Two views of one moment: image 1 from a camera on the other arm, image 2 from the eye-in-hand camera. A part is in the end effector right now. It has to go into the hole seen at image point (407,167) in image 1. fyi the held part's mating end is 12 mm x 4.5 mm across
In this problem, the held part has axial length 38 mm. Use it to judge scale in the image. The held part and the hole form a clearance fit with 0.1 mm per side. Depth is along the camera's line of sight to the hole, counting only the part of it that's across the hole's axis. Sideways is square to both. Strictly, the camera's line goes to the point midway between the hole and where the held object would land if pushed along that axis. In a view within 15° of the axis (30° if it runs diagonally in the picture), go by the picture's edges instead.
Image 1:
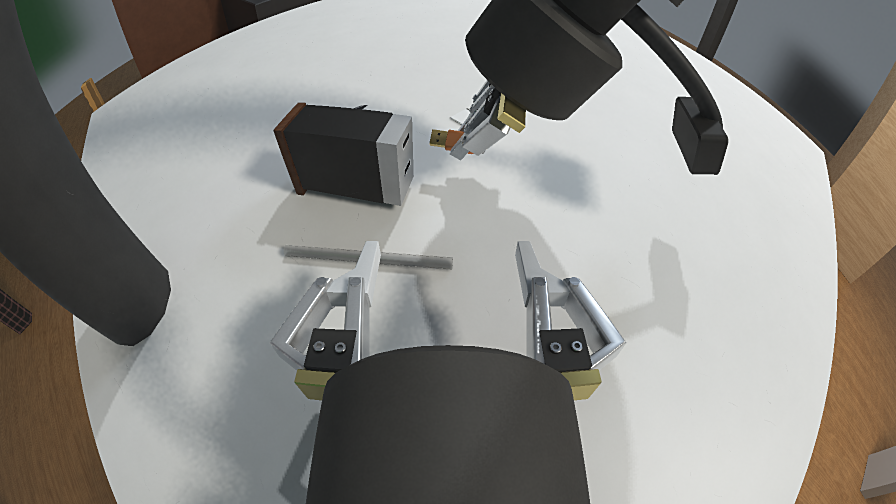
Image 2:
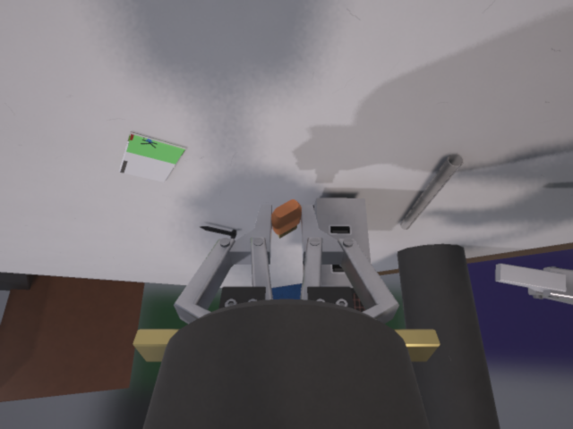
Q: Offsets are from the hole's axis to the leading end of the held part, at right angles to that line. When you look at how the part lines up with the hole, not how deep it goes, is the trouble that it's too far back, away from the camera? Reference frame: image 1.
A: Yes
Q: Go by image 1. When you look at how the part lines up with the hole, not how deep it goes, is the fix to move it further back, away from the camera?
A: No
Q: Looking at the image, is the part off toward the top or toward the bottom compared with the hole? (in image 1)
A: It's off toward the top of the image.
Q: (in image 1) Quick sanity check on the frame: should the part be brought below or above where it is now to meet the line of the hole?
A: Below
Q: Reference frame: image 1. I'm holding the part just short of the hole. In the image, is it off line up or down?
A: up
